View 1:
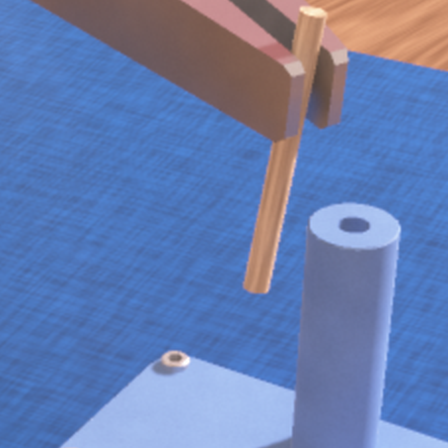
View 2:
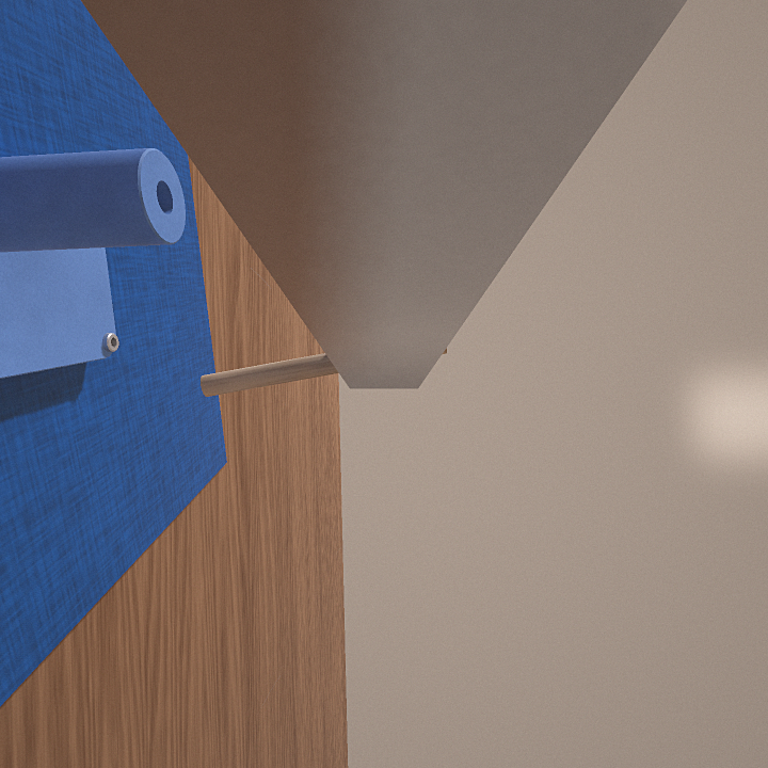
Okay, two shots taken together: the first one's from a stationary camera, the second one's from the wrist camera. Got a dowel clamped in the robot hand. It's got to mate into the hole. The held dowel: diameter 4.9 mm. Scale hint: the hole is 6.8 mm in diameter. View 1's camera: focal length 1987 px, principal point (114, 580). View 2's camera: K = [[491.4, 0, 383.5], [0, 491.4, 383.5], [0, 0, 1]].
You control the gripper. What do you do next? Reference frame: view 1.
Swing the dowel's tail end 7.7° left and 5.5° toward the camera, pivoting on its tip. Shift the dowel 18.6 mm right and 36.4 mm away from the camera. Then guide it straight in.
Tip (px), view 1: (255, 287)
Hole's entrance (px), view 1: (353, 225)
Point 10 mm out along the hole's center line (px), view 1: (357, 181)
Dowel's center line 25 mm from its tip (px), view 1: (281, 166)
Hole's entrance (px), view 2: (165, 197)
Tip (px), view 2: (205, 386)
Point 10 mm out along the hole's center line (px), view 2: (210, 195)
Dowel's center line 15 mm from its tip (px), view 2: (270, 374)
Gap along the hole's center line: 5.4 mm
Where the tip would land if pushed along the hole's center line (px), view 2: (181, 386)
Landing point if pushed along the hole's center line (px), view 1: (254, 311)

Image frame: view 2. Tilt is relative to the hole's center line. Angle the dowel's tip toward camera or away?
away

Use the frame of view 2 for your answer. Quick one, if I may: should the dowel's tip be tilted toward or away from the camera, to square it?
Away

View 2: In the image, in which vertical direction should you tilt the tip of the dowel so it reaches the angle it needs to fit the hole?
Up

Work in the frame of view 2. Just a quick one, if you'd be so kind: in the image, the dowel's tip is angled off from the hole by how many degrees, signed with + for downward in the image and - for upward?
+8.1°
